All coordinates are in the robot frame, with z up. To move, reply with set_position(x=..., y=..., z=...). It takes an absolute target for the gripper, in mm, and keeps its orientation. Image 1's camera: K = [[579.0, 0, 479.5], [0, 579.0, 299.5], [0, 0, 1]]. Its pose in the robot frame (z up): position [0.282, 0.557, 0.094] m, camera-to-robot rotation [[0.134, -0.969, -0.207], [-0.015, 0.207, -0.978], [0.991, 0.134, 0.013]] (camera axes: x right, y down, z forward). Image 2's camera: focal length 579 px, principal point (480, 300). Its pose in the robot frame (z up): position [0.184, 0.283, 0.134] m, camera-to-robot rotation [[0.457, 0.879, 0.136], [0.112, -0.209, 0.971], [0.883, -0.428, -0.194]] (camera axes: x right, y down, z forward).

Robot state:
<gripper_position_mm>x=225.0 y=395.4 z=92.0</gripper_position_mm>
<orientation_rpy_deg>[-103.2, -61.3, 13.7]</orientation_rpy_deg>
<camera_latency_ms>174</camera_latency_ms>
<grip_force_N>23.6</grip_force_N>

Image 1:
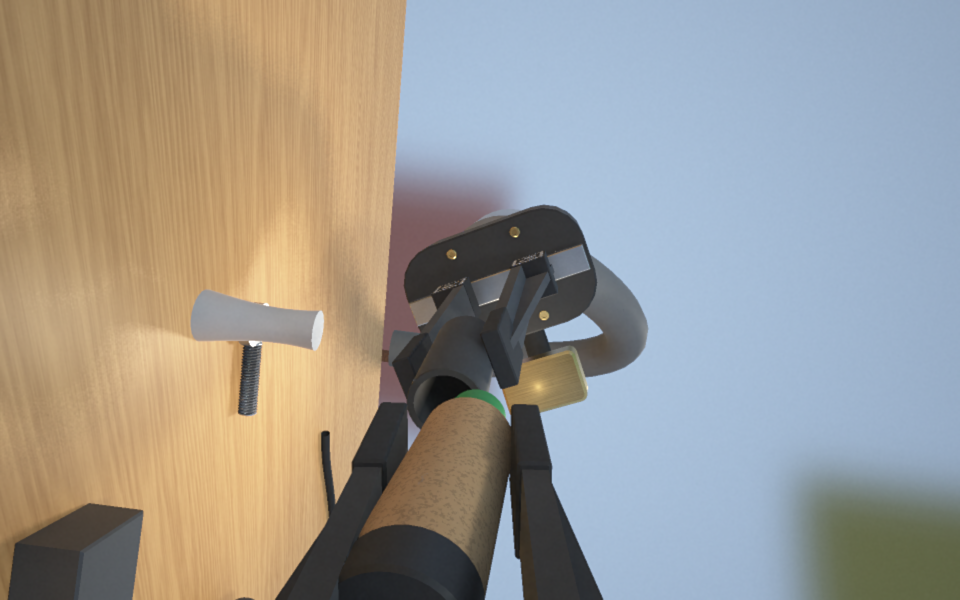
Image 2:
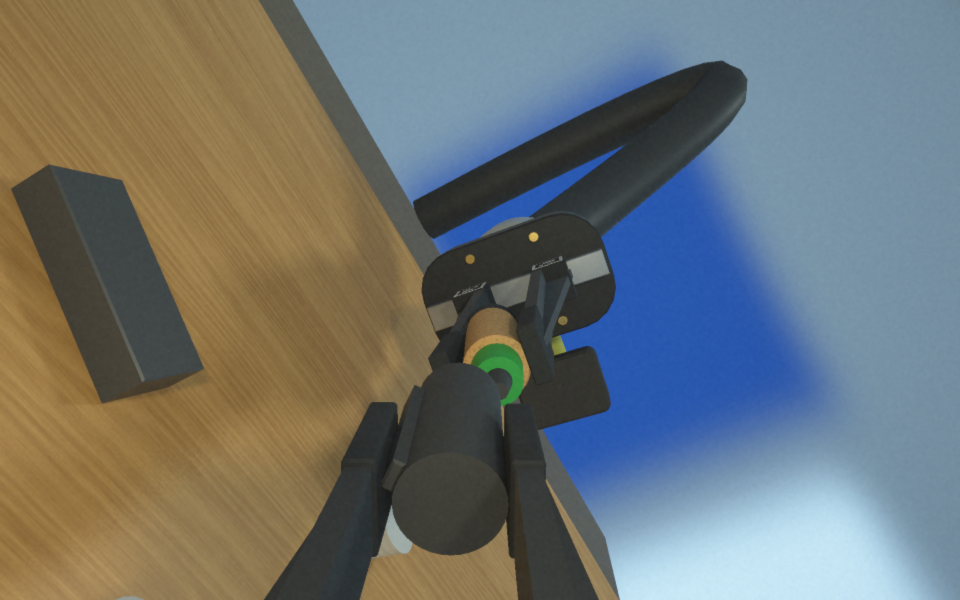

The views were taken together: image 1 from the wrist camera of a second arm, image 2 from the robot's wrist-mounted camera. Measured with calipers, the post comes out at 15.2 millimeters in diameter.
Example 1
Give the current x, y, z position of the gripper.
x=225.0 y=395.4 z=92.0
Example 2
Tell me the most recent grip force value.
23.6 N
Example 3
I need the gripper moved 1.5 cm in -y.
set_position(x=225.0, y=380.4, z=92.0)
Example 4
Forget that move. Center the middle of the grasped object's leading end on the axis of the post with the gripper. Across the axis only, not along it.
set_position(x=228.2, y=396.6, z=101.5)
